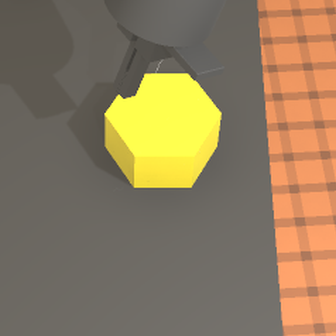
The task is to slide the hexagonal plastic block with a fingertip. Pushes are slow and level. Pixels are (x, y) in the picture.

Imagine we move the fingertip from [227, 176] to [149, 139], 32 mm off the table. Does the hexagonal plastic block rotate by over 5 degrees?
Yes
